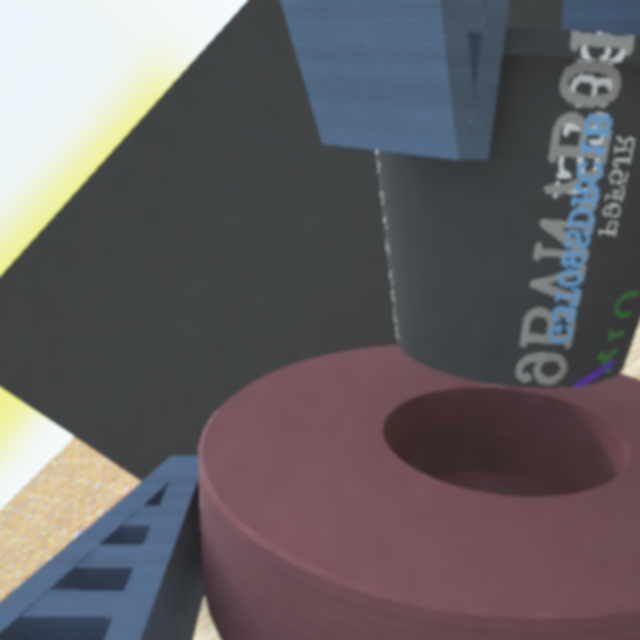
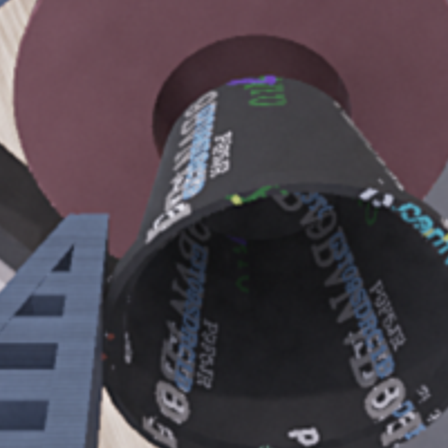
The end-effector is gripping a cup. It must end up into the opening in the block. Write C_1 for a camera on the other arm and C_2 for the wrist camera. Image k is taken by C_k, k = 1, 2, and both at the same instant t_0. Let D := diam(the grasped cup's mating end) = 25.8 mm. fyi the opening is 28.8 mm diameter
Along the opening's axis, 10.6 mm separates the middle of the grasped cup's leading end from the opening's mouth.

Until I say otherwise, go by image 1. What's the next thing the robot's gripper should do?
It's lined up and straight, so slide it straight in.
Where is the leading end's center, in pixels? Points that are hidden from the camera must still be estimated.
(509, 346)
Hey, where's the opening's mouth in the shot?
(504, 433)
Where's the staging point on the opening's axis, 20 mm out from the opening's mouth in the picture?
(520, 267)
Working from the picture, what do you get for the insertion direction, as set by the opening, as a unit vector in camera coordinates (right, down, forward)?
[-0.05, 0.95, 0.30]
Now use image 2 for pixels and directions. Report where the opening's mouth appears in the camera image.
(252, 125)
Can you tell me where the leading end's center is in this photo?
(261, 162)
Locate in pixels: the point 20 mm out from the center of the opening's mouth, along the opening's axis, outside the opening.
(263, 210)
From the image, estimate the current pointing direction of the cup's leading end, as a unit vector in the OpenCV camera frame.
[-0.07, -0.44, 0.89]
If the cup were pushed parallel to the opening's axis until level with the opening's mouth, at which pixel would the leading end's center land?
(255, 121)
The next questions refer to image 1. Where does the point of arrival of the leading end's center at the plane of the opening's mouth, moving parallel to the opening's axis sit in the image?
(501, 430)
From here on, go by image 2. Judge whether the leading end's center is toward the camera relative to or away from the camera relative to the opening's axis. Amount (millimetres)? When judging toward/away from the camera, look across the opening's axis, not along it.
toward, 0.6 mm
